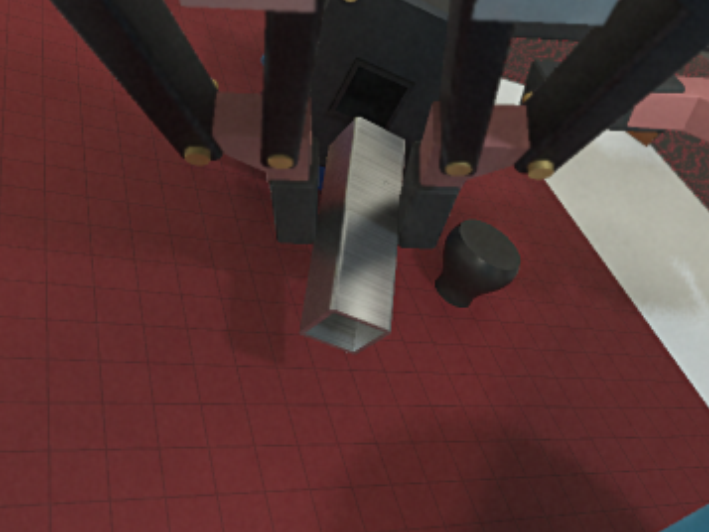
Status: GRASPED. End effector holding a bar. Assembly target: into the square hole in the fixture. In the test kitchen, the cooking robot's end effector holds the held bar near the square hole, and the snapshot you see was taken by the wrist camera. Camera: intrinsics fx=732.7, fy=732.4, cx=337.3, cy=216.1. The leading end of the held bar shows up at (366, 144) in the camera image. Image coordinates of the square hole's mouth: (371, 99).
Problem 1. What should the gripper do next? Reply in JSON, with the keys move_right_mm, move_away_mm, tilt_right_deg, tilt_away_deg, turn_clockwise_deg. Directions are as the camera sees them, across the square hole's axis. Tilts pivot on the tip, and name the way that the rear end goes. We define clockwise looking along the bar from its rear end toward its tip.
{"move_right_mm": 1.8, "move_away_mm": 1.1, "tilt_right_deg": 7, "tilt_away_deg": -16, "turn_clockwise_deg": -7}

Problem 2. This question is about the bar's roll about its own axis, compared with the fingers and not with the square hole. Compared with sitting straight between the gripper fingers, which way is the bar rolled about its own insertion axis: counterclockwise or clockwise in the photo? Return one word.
clockwise

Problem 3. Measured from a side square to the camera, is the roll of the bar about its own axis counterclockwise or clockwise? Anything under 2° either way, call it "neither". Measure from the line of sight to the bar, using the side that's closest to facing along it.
Clockwise

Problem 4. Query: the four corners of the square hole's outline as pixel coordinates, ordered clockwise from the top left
(359, 65), (408, 87), (382, 130), (335, 110)

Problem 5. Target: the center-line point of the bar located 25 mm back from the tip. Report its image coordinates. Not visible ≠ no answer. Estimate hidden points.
(357, 222)

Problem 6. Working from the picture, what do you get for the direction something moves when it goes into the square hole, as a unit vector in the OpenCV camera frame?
[0.01, -0.61, 0.80]

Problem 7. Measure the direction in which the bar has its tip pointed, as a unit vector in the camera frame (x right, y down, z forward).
[0.11, -0.80, 0.59]

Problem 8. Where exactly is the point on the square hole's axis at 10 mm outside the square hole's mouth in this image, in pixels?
(372, 116)

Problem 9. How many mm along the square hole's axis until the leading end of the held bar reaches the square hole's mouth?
26 mm

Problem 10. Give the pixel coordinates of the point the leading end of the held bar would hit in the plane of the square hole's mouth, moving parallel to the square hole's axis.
(364, 96)

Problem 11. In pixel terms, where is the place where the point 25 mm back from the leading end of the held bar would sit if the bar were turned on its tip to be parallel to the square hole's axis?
(368, 201)
